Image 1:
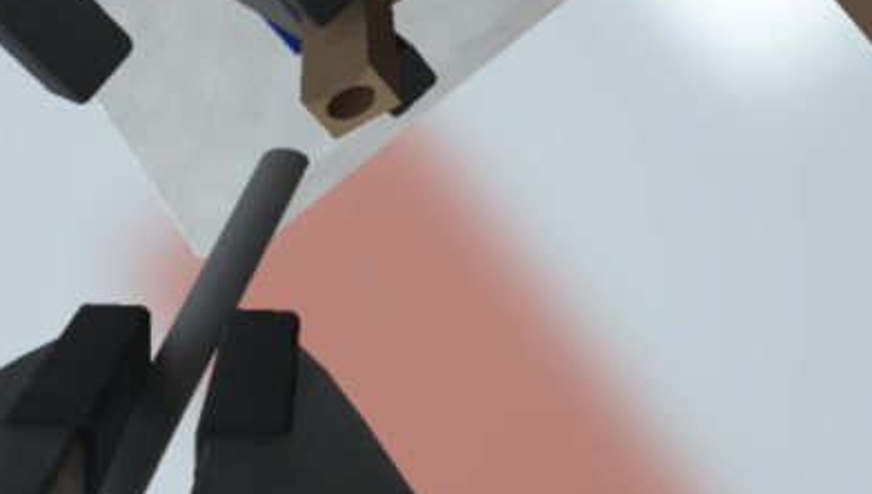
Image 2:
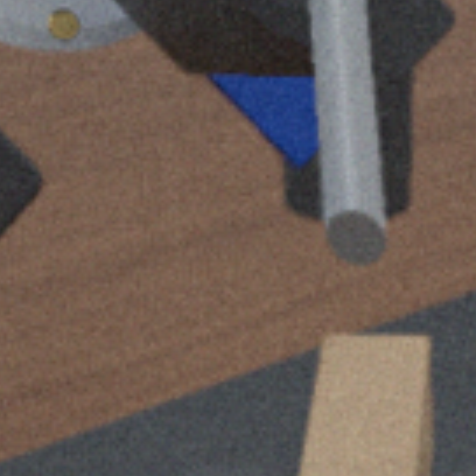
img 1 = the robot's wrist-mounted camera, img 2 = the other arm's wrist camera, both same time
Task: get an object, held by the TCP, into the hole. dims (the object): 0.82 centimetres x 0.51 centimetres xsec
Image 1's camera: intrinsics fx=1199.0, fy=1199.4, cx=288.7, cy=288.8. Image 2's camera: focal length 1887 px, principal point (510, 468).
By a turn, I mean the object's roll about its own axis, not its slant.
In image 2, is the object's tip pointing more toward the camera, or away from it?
Toward
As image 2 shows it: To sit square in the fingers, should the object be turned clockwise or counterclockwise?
Counterclockwise
